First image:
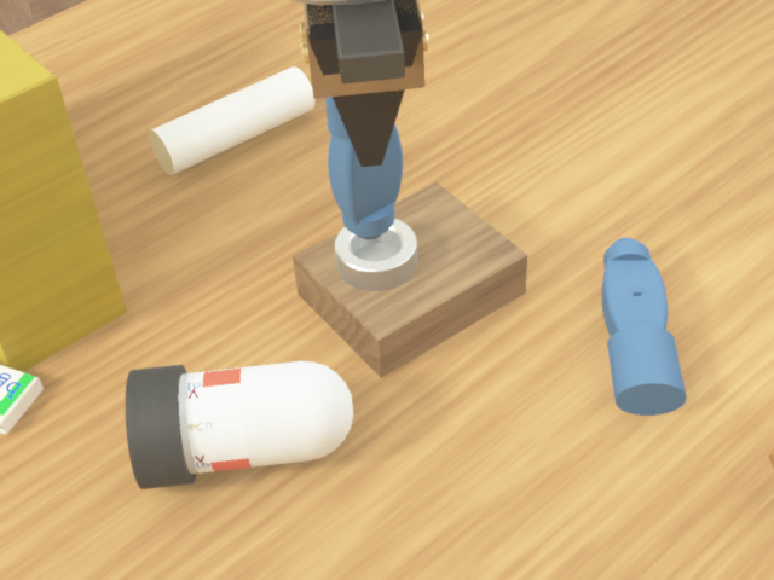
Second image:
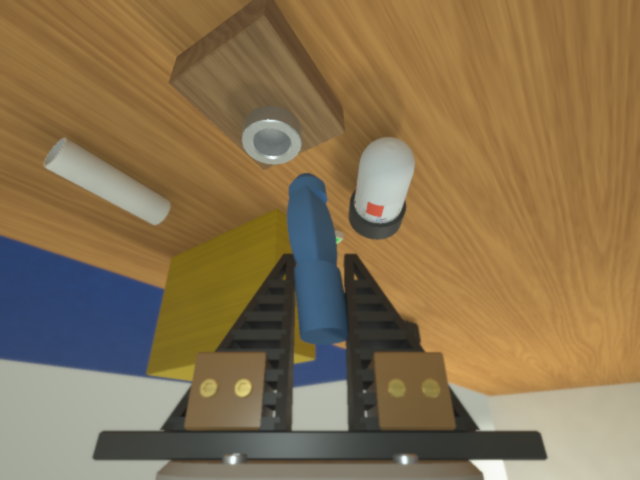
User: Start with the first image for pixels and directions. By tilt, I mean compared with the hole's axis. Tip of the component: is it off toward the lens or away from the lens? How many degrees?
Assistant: Away from the lens, 5°
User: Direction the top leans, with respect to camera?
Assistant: Toward the camera.
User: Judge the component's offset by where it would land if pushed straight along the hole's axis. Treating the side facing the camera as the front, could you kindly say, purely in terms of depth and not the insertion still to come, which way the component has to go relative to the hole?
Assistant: Toward the back
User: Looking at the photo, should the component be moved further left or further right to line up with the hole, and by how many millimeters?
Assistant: Further right, 1.5 mm
